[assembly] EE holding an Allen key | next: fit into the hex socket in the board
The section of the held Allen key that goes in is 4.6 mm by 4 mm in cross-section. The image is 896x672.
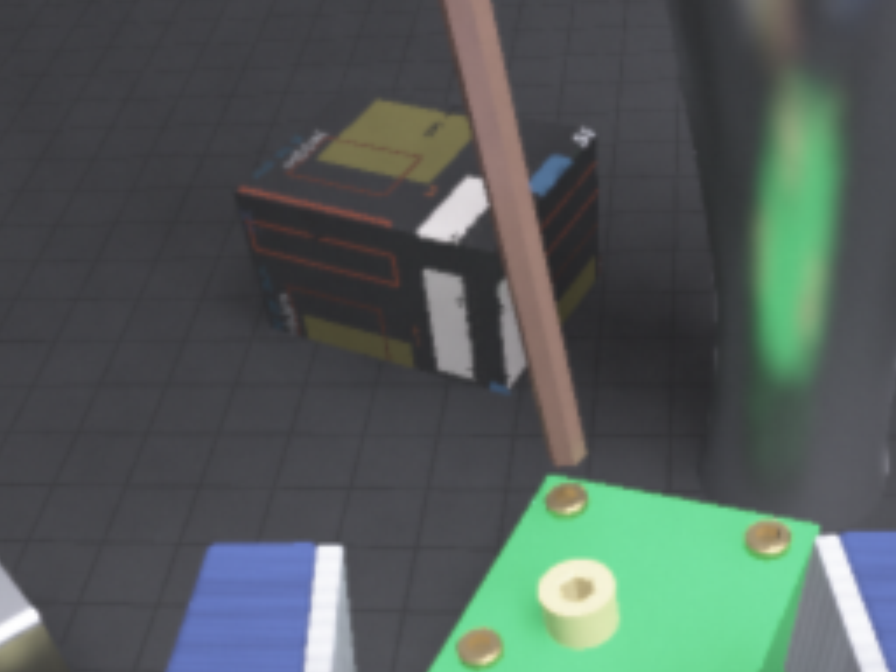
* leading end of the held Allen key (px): (567, 456)
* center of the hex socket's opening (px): (576, 587)
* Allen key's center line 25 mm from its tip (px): (526, 273)
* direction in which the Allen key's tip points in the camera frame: [0.22, 0.66, 0.72]
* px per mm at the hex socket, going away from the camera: 5.6
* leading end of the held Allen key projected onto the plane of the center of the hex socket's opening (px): (586, 568)
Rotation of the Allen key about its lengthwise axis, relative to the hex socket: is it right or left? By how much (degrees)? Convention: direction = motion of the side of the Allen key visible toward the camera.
Unclear from this view: somewhere between 1° left and 31° right. A closer look or another angle would help.
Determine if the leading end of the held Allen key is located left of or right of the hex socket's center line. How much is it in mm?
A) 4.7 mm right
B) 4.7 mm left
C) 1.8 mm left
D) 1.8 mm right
D
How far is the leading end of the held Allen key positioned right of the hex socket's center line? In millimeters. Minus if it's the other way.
+1.8
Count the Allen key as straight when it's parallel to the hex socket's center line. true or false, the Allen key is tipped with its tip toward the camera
true
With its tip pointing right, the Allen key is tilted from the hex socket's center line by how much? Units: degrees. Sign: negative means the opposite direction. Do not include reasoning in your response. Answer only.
+2
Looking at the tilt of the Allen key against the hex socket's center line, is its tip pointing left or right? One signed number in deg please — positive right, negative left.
+2
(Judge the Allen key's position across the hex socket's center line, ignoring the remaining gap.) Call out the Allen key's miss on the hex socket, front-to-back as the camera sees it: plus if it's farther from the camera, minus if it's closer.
+3.0 mm
